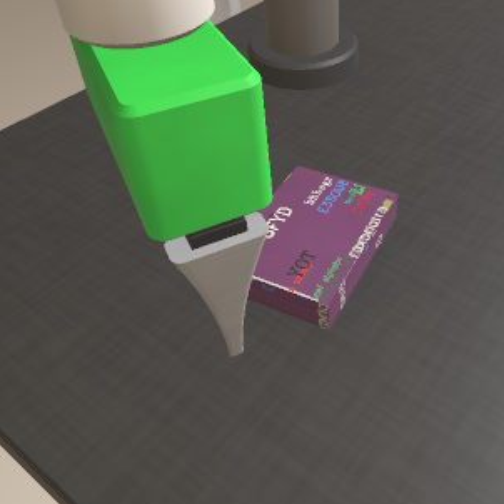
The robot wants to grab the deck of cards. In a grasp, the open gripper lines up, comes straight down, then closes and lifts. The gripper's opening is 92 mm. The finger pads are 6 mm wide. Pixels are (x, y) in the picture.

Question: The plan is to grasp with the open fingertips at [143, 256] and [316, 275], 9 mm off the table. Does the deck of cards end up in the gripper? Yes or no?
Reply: No
